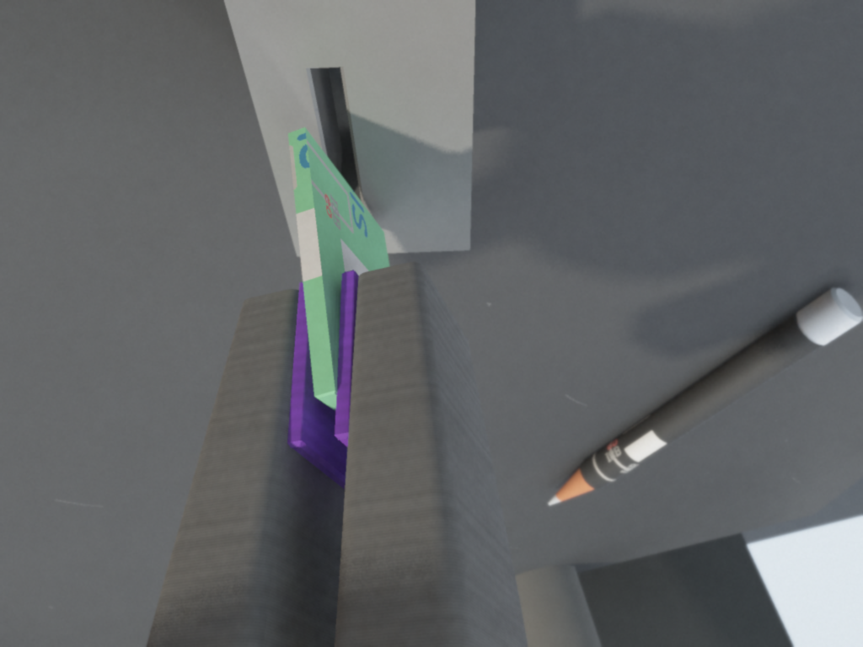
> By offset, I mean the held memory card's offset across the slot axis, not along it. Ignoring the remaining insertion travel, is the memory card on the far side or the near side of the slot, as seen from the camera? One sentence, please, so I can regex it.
It is on the far side.

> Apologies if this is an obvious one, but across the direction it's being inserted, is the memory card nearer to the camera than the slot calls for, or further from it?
further

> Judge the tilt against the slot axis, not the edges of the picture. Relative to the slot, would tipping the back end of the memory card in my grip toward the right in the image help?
No

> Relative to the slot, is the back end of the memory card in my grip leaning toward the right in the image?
Yes

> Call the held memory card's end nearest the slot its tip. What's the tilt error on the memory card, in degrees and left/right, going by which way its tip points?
8° left

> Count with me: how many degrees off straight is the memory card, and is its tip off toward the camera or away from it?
4 degrees, toward the camera.

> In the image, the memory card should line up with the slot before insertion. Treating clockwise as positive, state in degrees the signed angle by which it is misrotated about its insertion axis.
-17°

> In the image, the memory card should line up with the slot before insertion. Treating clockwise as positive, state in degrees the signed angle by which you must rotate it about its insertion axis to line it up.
+17°

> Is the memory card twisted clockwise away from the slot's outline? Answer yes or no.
No
